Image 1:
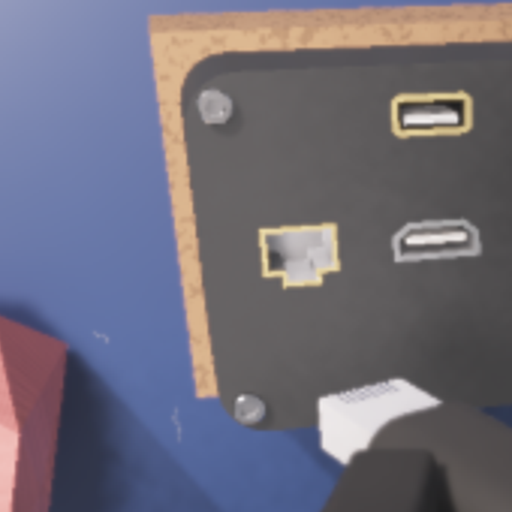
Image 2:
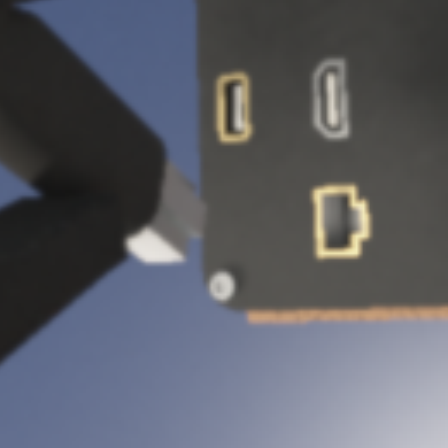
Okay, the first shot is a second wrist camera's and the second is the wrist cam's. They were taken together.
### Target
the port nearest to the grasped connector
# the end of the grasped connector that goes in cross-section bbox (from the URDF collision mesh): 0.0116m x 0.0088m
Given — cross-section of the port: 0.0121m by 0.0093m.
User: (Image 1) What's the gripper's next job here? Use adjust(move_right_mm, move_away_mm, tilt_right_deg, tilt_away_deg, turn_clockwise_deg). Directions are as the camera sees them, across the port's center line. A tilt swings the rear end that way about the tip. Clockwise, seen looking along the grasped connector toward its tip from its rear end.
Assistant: adjust(1.5, -0.7, -19, -8, 0)
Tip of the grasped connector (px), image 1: (360, 412)
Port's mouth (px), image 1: (299, 250)
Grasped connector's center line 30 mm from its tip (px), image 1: (494, 499)
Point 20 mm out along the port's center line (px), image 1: (313, 279)
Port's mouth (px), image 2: (336, 221)
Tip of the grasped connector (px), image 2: (171, 224)
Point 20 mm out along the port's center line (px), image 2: (303, 220)
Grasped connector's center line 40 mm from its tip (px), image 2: (39, 107)
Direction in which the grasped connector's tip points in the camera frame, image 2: [0.35, 0.55, 0.76]
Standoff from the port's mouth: 79.2 mm
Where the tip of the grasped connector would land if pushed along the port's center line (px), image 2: (342, 227)
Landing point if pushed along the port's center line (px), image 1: (293, 257)
